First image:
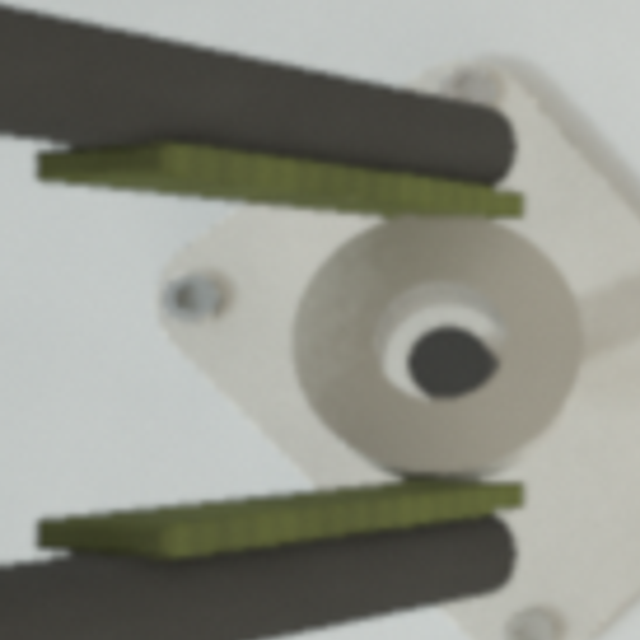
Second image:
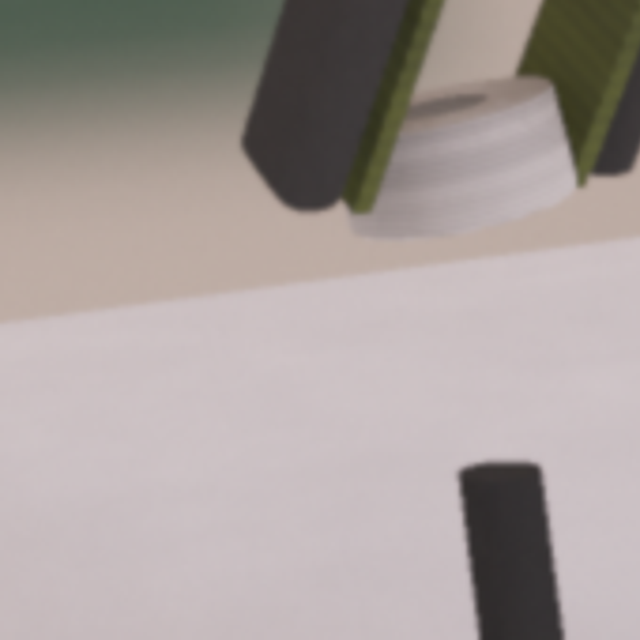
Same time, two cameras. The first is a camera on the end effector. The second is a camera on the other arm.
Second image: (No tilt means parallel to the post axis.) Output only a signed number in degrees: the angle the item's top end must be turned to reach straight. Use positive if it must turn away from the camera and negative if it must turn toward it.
4.9
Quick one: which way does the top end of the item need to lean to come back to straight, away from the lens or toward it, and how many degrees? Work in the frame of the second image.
Away from the lens, 4.9°
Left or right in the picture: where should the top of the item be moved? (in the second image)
Right
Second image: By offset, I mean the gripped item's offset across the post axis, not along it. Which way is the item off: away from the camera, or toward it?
away
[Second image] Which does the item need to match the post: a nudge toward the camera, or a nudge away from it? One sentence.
It needs a nudge toward the camera.
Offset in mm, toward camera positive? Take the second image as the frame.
-1.3 mm
